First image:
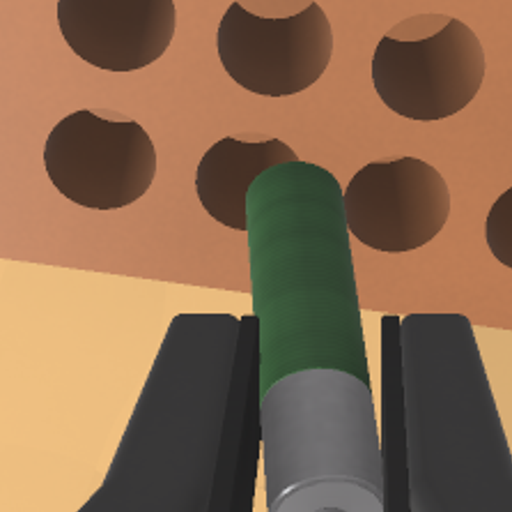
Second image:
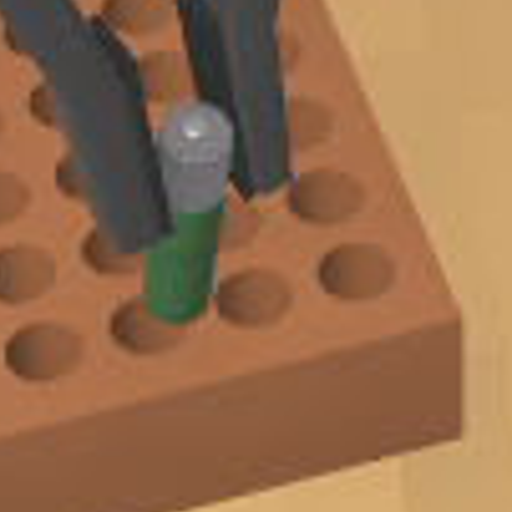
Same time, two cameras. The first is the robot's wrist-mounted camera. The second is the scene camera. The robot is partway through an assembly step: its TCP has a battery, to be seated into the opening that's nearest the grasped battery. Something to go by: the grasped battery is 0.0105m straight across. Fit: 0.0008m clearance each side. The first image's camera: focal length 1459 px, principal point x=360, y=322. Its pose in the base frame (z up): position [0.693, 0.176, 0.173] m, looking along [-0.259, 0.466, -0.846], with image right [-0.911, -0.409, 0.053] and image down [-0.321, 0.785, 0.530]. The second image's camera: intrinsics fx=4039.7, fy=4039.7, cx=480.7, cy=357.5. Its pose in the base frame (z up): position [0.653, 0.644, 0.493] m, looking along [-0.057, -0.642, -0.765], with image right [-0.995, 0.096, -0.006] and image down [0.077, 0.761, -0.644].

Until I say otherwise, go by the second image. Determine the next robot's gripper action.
Tilt the battery's tail end 7 degrees left and 9 degrees farther from the camera, pivoting on its leading end. Move the battery 4 mm left and 2 mm closer to the camera. Then push it straight in.

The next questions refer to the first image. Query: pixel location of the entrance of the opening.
x=250, y=182

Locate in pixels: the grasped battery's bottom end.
x=294, y=198

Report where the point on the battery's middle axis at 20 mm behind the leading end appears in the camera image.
x=307, y=326

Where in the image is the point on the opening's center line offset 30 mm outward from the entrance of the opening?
x=247, y=329

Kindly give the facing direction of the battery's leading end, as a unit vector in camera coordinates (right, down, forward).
[-0.10, -0.68, 0.72]

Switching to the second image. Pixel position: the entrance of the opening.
x=149, y=324

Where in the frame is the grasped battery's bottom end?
x=175, y=296

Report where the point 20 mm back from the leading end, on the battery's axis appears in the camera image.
x=185, y=223

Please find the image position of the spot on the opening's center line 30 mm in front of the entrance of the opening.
x=135, y=190

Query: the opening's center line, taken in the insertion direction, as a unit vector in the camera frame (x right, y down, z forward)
[0.01, 0.64, 0.76]

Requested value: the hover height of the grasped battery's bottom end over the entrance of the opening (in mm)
4

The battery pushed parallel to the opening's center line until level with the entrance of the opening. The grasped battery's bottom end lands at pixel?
x=177, y=313

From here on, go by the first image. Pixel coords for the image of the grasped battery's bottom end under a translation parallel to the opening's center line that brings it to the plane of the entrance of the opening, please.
x=293, y=182

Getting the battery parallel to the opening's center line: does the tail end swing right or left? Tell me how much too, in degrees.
3 degrees left
